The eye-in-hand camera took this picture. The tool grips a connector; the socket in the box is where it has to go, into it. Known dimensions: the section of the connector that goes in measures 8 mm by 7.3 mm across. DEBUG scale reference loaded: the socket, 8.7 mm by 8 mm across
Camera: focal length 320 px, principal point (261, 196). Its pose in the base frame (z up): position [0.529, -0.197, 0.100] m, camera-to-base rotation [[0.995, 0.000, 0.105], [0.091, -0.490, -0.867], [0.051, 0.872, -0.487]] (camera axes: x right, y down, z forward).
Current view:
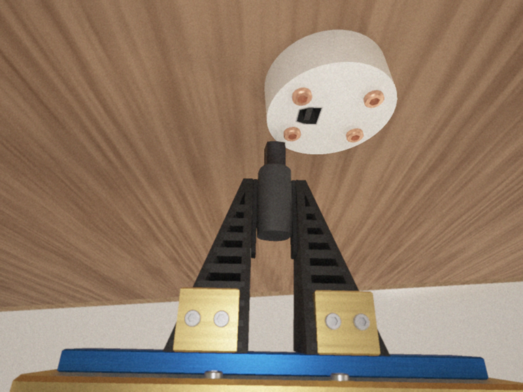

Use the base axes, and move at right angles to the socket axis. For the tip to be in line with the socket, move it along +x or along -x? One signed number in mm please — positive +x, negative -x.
11
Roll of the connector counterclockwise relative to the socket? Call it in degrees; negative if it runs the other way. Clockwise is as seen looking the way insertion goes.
-6
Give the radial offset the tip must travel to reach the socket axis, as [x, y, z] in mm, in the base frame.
[11.2, 15.6, 0.0]
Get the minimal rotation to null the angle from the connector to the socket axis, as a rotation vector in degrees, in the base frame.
[-5, 4, 0]
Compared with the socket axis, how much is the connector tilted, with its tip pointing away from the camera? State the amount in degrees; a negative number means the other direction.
-4
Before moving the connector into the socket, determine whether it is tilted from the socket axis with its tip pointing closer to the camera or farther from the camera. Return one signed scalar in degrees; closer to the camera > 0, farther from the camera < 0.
4
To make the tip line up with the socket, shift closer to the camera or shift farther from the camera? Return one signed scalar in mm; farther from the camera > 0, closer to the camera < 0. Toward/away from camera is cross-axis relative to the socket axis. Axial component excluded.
-12
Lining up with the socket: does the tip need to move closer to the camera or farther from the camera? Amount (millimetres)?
Closer, 12 mm
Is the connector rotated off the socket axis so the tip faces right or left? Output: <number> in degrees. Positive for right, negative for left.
5
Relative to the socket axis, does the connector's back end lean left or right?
Left
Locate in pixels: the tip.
(274, 146)
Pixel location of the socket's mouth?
(308, 115)
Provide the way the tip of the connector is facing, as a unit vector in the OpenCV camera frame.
[0.02, -0.91, 0.41]
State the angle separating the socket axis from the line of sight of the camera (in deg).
48°
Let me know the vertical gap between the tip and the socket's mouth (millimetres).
2 mm
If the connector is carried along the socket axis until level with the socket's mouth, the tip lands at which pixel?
(273, 141)
